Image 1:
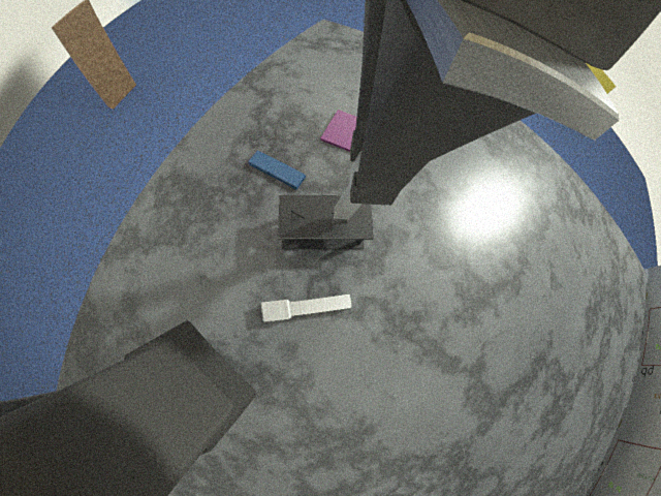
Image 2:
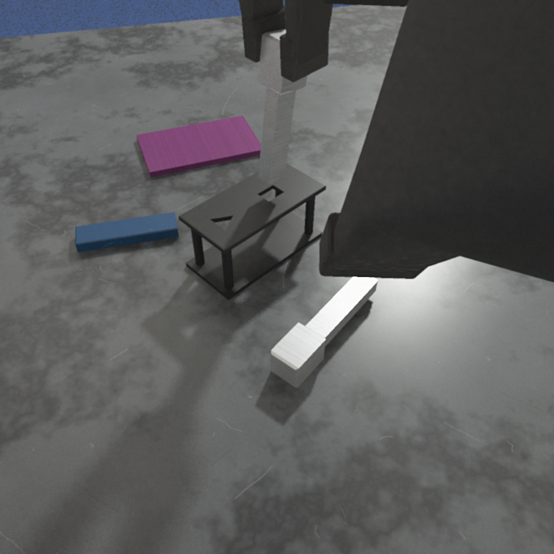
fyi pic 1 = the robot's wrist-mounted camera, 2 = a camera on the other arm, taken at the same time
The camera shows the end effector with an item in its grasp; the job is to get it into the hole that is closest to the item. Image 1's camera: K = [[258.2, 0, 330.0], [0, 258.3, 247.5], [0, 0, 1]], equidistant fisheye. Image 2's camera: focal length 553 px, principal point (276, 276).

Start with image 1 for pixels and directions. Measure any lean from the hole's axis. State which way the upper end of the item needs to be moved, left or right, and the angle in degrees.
Left, 7 degrees
